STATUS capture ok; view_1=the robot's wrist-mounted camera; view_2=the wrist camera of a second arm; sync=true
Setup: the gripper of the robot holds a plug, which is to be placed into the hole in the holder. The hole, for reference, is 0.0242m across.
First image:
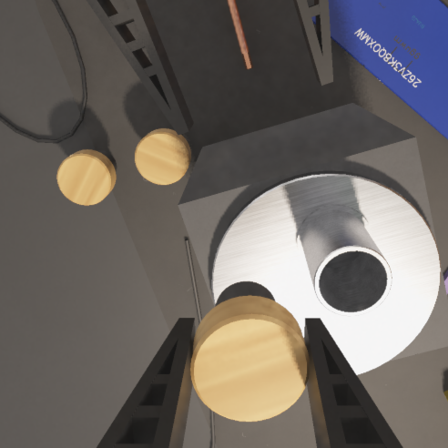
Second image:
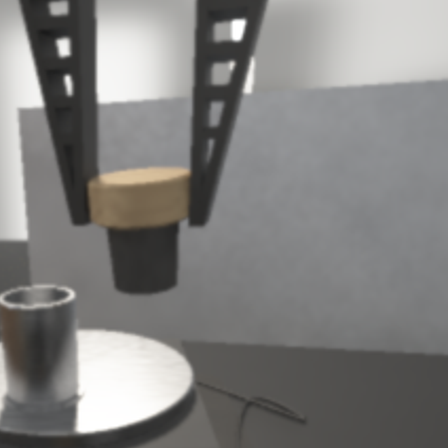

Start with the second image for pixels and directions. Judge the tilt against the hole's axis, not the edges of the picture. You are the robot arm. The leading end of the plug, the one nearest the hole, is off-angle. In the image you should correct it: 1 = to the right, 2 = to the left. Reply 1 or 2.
2
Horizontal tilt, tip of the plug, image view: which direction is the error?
Right
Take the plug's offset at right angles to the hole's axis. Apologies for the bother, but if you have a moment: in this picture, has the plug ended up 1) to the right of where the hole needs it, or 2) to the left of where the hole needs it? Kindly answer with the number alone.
1
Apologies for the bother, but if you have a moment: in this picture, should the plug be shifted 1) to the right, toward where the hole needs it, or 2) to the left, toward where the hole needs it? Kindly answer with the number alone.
2
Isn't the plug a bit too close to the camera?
Yes
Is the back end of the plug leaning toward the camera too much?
Yes
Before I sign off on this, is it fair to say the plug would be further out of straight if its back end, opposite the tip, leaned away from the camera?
No
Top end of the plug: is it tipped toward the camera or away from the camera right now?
toward
